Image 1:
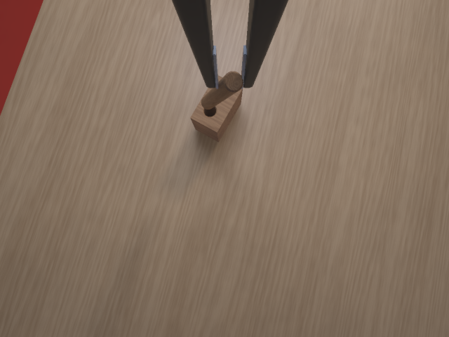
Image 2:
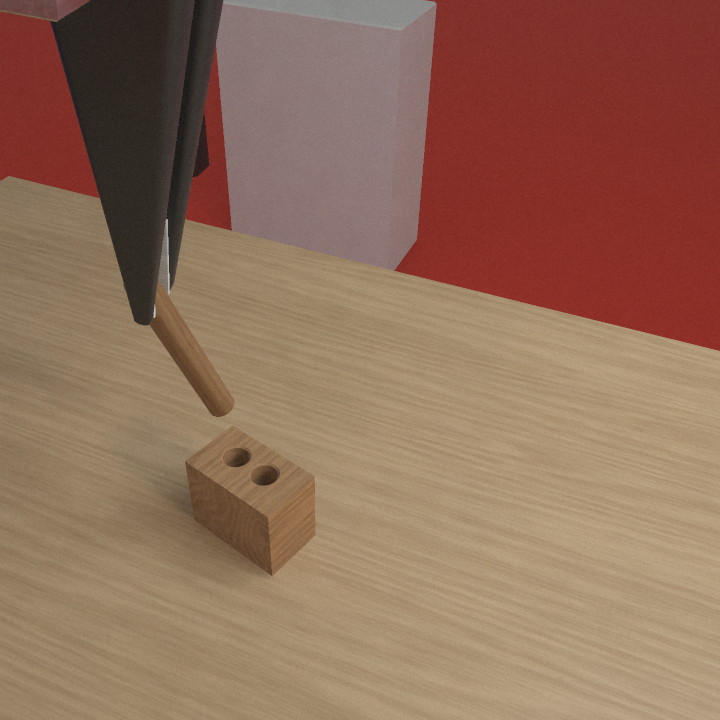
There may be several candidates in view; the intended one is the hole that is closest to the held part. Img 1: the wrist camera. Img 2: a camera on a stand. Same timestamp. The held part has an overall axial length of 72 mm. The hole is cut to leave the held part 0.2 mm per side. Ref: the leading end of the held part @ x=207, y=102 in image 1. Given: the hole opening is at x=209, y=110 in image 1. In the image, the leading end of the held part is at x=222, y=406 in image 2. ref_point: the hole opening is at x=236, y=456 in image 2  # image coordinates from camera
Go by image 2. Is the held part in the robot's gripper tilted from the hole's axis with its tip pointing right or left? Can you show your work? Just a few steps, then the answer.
Tip at x=222, y=406
50 mm back along its center line: x=167, y=324
If it were straight, that would be at x=210, y=298
The difference has a component of 44.6 px left
At about 3.02 px/mm, that's 44.6 / 3.02 = 14.8 mm
Its upper end leans asin(14.8 / 50) = 17° that way, so its tip points right
Answer: right
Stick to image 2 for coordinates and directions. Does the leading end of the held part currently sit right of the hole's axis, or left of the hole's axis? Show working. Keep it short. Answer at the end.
Tip at x=222, y=406, hole at x=236, y=456
Gap along the axis ≈ 26.6 mm
Pushed straight in, it lands at x=227, y=455
Its miss has a component of 8.3 px left
Scale that way ≈ 2.51 px/mm
Offset = 8.3 / 2.51 = 3.3 mm
Answer: left
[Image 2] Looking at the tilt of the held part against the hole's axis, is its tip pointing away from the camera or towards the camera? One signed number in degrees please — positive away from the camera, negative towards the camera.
+10
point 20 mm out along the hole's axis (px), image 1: x=208, y=101
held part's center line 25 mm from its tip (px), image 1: x=214, y=97
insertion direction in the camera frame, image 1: [0.02, 0.13, 0.99]
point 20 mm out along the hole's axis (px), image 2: x=232, y=419
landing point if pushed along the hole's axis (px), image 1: x=210, y=114
